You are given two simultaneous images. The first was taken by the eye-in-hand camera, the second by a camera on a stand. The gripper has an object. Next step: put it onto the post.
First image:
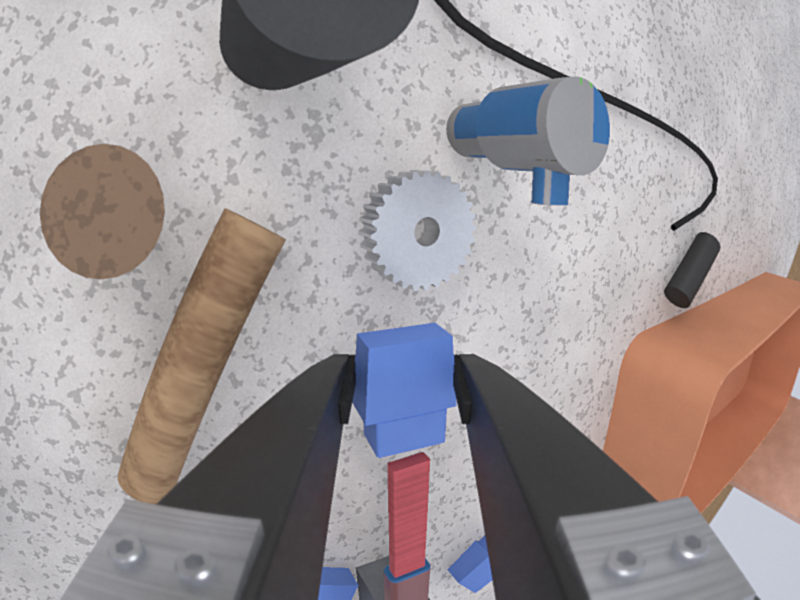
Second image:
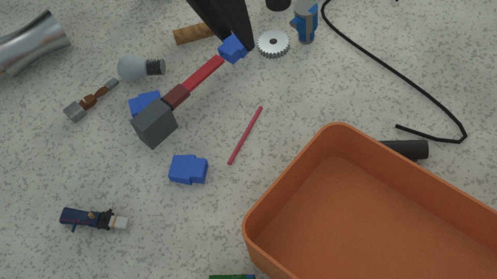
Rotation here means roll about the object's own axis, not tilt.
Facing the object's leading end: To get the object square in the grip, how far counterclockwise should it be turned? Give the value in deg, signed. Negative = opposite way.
21
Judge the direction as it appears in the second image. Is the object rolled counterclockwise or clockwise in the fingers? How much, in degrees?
Clockwise, 21°
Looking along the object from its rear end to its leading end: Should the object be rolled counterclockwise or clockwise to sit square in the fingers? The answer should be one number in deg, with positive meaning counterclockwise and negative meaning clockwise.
-21
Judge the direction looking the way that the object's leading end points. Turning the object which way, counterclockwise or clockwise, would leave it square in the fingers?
Clockwise
